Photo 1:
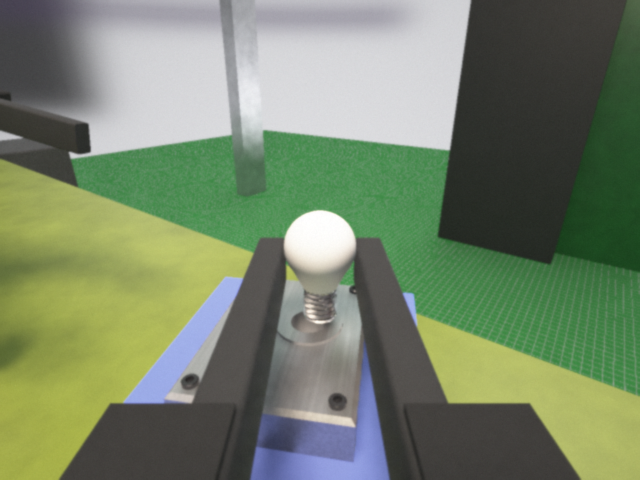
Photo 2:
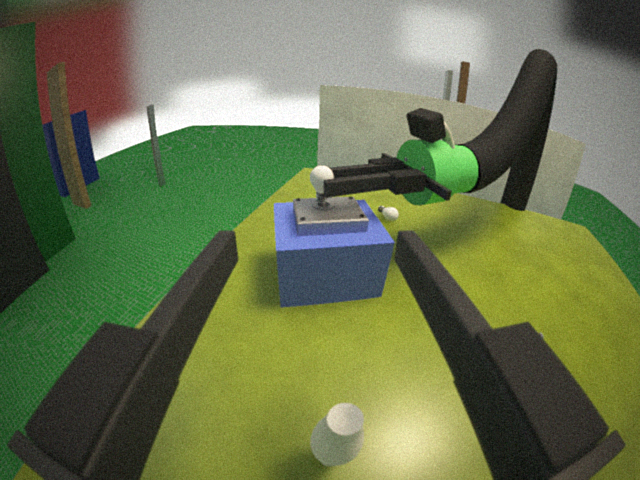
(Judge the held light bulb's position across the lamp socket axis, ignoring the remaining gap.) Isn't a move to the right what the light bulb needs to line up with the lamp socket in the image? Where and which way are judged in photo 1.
No

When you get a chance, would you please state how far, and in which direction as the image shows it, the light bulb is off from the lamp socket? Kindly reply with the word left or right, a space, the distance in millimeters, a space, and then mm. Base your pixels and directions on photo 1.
right 4.0 mm

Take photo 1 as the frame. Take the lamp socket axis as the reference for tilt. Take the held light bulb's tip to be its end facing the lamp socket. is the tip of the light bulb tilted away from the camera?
no

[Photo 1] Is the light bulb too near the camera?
No

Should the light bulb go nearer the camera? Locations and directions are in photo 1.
Yes

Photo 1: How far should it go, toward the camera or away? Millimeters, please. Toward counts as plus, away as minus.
+0.9 mm
